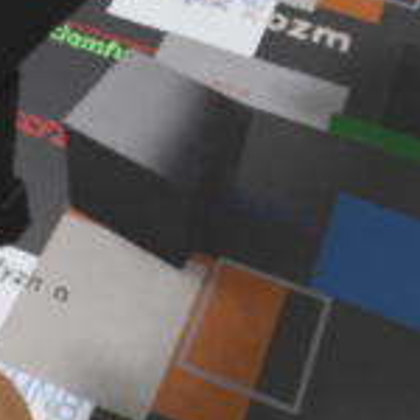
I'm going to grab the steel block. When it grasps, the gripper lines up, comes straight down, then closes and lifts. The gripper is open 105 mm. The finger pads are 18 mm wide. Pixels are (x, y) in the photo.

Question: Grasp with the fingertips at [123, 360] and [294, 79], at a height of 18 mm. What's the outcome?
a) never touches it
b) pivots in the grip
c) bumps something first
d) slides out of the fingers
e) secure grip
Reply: e
